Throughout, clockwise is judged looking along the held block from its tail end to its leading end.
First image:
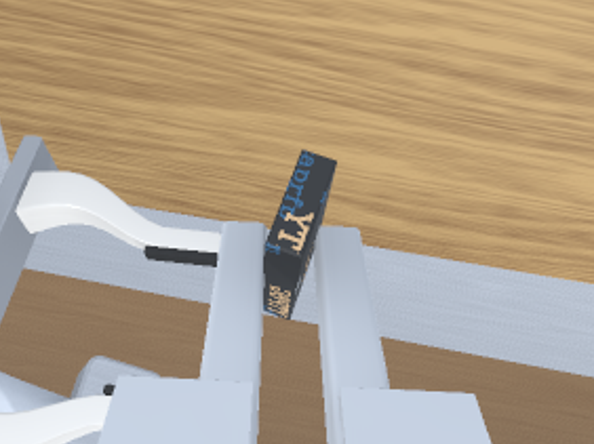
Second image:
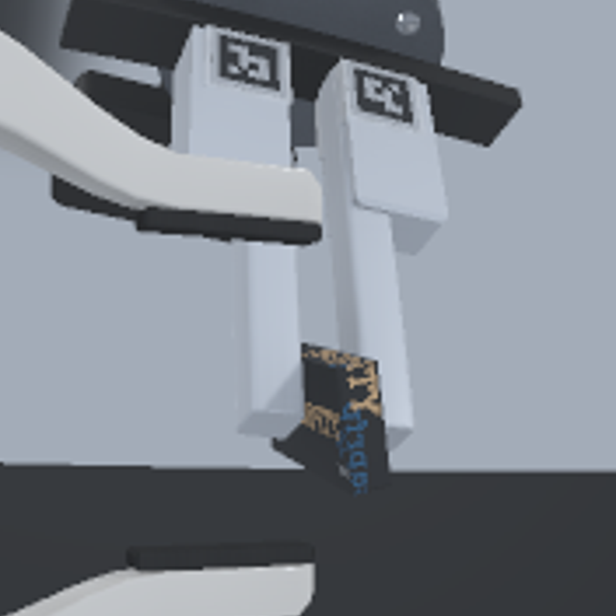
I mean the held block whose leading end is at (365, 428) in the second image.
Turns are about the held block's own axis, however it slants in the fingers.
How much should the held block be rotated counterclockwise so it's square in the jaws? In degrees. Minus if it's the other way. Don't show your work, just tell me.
17.8
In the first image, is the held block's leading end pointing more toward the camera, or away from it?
Away
